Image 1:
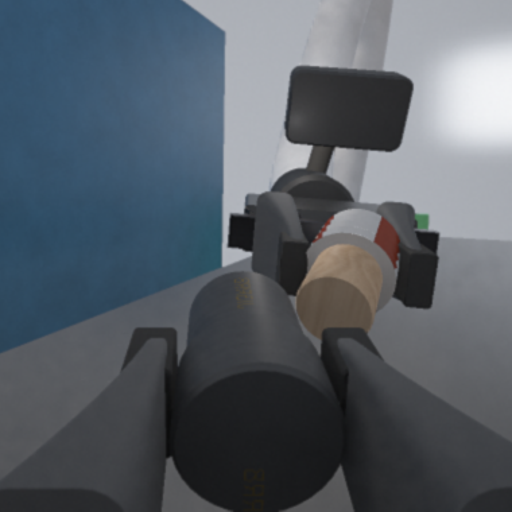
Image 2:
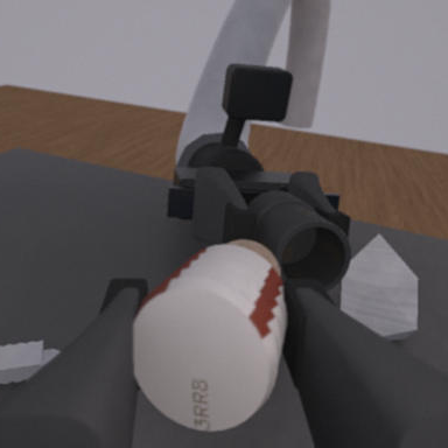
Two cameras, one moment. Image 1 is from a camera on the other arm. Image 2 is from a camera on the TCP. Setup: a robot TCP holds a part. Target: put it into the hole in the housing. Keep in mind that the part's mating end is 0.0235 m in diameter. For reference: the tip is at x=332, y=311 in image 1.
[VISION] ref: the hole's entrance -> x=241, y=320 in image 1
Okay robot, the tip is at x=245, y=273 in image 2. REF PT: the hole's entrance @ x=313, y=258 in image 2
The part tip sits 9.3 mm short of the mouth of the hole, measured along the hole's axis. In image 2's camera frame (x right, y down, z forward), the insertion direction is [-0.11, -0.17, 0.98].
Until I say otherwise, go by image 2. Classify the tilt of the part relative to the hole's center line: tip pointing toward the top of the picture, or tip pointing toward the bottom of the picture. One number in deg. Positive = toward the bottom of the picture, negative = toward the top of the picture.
5
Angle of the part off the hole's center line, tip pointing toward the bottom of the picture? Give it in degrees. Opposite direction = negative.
5
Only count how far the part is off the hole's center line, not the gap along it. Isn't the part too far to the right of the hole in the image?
No
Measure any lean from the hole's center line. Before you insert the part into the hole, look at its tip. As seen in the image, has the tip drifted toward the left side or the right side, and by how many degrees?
The right side, 25 degrees
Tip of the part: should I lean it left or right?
Left.
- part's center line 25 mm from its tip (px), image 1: x=346, y=276
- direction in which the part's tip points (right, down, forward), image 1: [-0.42, 0.26, -0.87]
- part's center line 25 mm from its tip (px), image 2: x=229, y=300
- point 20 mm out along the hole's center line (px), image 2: x=340, y=282
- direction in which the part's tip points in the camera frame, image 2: [0.32, -0.07, 0.95]
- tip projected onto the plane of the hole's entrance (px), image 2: x=239, y=262
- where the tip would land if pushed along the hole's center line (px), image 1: x=341, y=326
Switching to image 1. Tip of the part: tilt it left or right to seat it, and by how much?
Right by 25°
